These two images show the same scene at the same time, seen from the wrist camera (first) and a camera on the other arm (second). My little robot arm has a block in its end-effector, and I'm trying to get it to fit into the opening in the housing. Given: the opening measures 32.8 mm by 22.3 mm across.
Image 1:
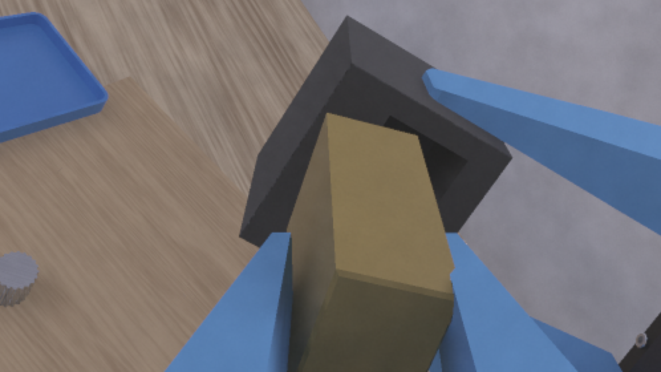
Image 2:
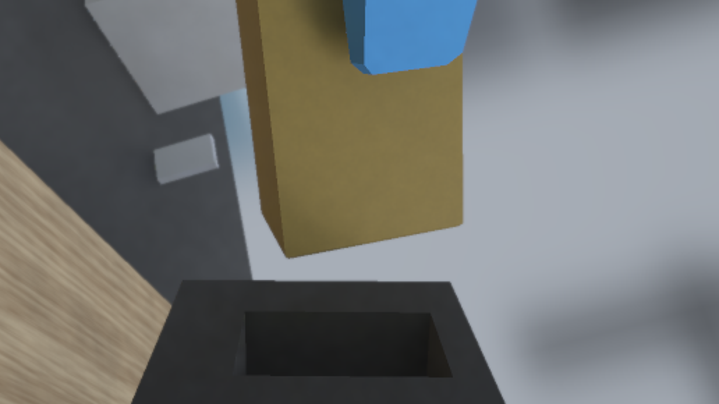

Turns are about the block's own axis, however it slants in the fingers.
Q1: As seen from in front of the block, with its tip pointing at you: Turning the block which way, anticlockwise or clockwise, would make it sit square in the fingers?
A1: Clockwise

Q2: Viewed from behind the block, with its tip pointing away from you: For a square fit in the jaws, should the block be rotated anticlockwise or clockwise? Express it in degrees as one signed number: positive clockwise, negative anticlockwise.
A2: -18

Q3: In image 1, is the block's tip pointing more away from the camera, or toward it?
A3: Away
